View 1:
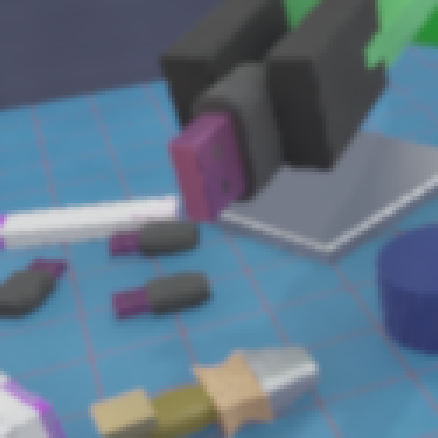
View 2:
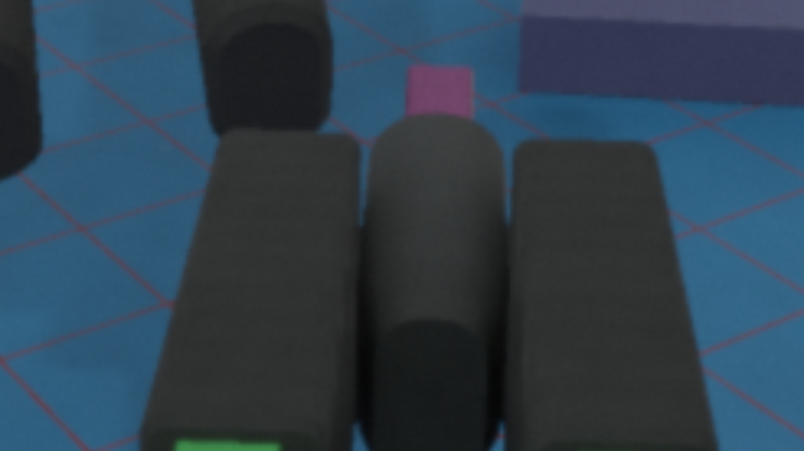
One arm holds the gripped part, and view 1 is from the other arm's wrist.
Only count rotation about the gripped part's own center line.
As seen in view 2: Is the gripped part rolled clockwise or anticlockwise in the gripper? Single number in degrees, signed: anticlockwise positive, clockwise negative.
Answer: 0
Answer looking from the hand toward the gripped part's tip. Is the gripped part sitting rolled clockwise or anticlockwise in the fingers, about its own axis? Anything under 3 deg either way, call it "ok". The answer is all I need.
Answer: ok
